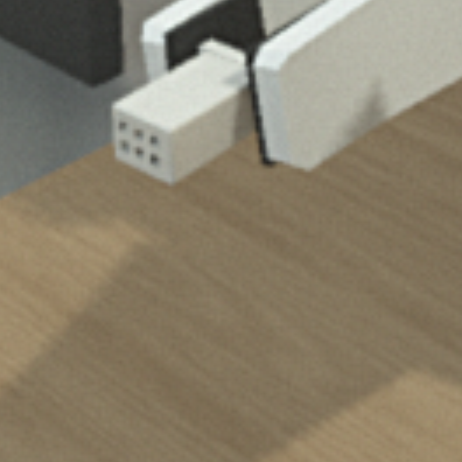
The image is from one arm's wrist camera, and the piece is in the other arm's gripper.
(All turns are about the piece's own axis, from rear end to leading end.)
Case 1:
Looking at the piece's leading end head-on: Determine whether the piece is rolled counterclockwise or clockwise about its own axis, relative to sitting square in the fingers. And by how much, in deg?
clockwise, 9°

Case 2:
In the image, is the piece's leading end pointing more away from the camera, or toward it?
toward
